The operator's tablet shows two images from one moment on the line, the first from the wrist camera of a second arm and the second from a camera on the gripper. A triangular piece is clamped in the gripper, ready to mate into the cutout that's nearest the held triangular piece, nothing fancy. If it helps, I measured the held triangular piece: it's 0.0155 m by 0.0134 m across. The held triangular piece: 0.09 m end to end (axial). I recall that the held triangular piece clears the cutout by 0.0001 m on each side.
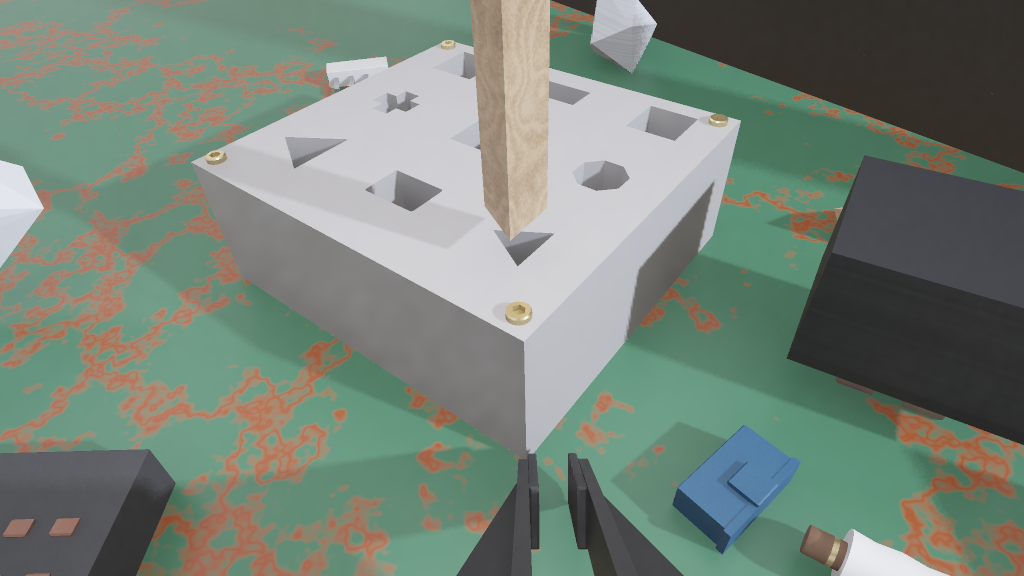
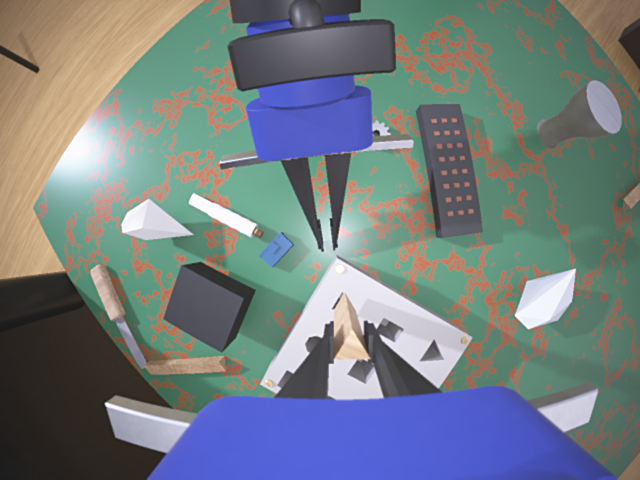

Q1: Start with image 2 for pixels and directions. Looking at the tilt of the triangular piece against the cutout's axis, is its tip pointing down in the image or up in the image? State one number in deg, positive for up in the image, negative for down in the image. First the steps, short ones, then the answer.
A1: Tip at (344, 304)
50 mm back along its center line: (347, 323)
If it were straight, that would be at (347, 323)
The difference has a component of 0.0 px down in the image
At about 1.75 px/mm, that's 0.0 / 1.75 = 0.0 mm
Its rear end leans asin(0.0 / 50) = 0° that way
Answer: 0
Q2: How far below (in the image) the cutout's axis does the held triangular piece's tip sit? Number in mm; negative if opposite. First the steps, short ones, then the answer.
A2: Tip at (344, 304), cutout at (342, 303)
Gap along the axis ≈ 8.7 mm
Pushed straight in, it lands at (344, 301)
Its miss has a component of 1.9 px up in the image
Scale that way ≈ 1.33 px/mm
Offset = 1.9 / 1.33 = 1.4 mm
Answer: -1.4
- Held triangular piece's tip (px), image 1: (513, 217)
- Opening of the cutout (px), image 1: (521, 242)
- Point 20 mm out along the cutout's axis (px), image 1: (520, 174)
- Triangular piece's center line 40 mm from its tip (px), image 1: (508, 51)
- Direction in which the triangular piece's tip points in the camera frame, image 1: [0.03, 0.73, 0.68]
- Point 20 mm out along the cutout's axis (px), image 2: (342, 309)
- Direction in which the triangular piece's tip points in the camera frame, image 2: [0.02, 0.00, 1.00]
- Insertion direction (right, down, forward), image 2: [0.02, 0.00, 1.00]
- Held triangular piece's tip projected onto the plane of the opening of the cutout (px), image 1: (514, 246)
